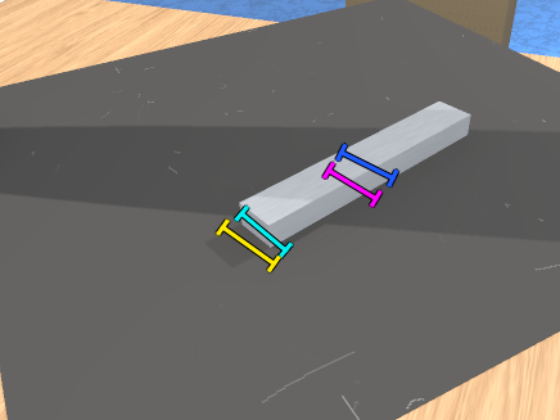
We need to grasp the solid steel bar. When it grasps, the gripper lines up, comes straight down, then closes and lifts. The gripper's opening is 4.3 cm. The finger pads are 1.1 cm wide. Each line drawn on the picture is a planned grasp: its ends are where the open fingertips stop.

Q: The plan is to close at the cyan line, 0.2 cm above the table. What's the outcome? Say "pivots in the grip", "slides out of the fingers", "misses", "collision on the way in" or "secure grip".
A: pivots in the grip
